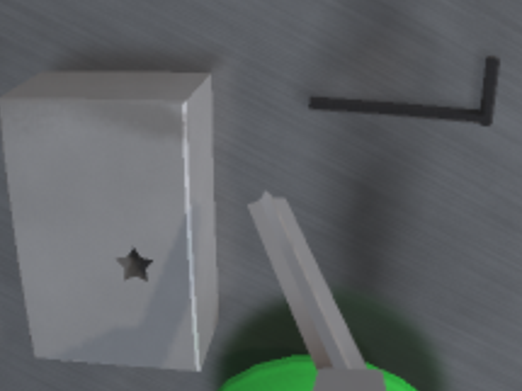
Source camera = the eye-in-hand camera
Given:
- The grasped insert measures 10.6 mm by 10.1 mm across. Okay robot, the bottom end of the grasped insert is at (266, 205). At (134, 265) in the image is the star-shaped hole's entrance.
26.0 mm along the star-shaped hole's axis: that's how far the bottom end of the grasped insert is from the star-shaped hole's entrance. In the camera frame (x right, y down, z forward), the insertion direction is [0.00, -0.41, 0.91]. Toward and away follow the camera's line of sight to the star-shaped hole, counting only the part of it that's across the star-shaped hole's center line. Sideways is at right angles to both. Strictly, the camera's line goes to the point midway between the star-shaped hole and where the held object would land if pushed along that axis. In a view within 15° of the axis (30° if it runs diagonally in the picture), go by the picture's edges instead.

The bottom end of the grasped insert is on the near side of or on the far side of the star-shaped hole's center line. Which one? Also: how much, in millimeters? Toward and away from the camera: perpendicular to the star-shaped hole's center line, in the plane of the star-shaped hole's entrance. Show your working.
Tip at (266, 205), star-shaped hole at (134, 265)
Gap along the axis ≈ 26.0 mm
Pushed straight in, it lands at (278, 172)
Its miss has a component of 149.3 px to the near side
Scale that way ≈ 2.89 px/mm
Offset = 149.3 / 2.89 = 51.7 mm
So: 51.7 mm to the near side
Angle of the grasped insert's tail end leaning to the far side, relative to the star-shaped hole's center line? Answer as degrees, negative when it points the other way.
5
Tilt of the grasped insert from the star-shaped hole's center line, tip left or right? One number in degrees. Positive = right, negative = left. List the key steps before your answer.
Tip at (266, 205)
50 mm back along its center line: (326, 340)
If it were straight, that would be at (234, 294)
The difference has a component of 107.7 px right
At about 4.52 px/mm, that's 107.7 / 4.52 = 23.8 mm
Its tail end leans asin(23.8 / 50) = 28° that way, so its tip points left
So: -28
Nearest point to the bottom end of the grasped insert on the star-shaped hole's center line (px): (111, 304)
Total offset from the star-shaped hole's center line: 57.9 mm
